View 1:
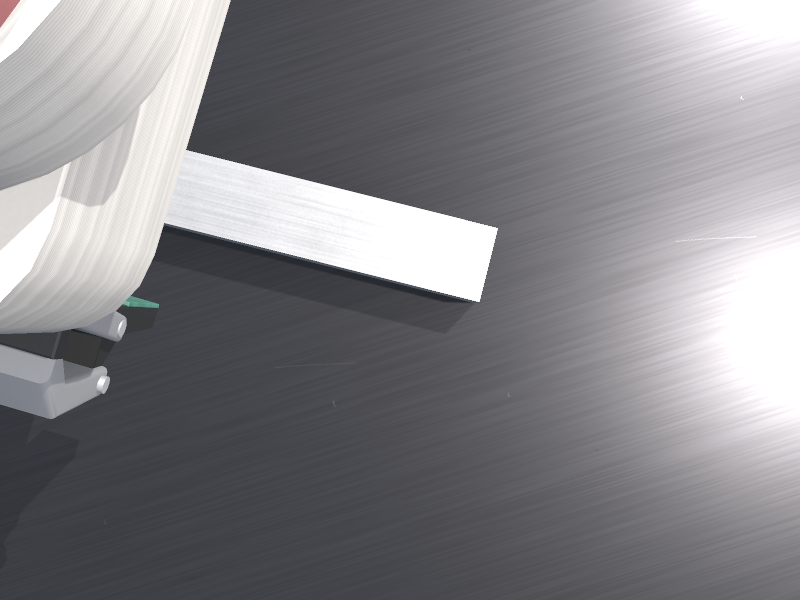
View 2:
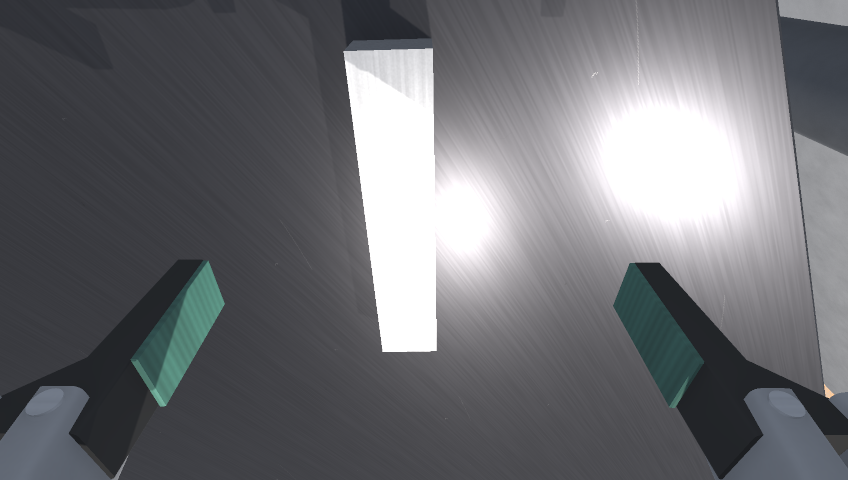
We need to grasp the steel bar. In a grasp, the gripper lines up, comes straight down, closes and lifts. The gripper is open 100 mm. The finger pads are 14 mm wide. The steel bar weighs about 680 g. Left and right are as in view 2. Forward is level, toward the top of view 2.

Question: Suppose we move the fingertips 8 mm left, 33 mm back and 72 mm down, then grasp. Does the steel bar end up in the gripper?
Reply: Yes.

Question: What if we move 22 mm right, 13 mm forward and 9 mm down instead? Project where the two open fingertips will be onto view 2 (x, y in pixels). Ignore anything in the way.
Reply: [308, 217] and [709, 220]

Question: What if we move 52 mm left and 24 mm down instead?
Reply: [74, 230] and [413, 232]
